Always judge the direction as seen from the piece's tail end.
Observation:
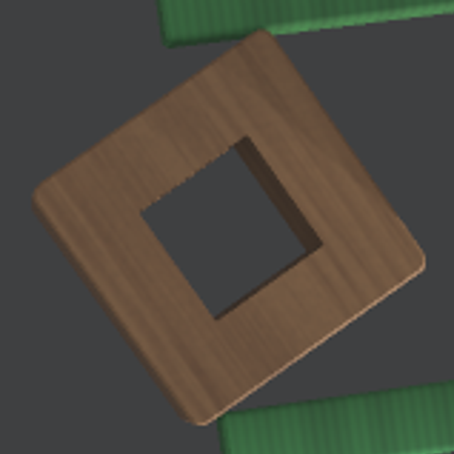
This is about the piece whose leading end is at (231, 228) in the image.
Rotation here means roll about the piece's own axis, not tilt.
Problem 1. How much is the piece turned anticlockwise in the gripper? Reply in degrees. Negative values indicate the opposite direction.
-27
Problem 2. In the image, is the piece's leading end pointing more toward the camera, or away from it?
Toward
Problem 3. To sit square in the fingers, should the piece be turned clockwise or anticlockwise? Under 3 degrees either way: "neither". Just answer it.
Anticlockwise
